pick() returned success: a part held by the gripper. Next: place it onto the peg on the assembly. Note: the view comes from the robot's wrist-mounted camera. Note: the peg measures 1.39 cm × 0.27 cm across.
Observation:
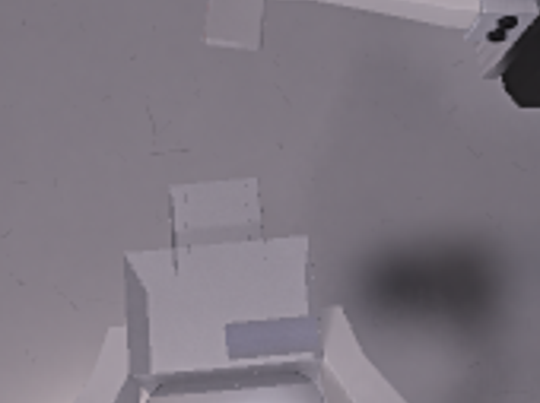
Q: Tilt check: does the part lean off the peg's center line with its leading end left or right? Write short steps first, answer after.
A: Leading end at (214, 188)
30 mm back along its center line: (224, 315)
If it were straight, that would be at (200, 318)
The difference has a component of 24.0 px right
At about 4.58 px/mm, that's 24.0 / 4.58 = 5.2 mm
Its back end leans asin(5.2 / 30) = 10° that way, so its leading end points left
=> left

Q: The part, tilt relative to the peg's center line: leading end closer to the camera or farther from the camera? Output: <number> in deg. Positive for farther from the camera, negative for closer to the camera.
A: 8

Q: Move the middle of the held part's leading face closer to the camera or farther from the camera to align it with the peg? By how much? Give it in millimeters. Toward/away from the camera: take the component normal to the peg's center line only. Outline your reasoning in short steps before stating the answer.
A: Leading end at (214, 188), peg at (231, 46)
Gap along the axis ≈ 31.2 mm
Pushed straight on, it lands at (229, 65)
Its miss has a component of 19.0 px farther from the camera
Scale that way ≈ 1.85 px/mm
Offset = 19.0 / 1.85 = 10.3 mm
=> closer, 10.3 mm

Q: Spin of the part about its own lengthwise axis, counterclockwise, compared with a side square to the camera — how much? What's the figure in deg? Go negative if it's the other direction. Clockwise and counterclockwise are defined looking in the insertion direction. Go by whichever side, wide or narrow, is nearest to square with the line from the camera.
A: 3
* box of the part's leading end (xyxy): [168, 176, 259, 200]
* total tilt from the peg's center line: 13°
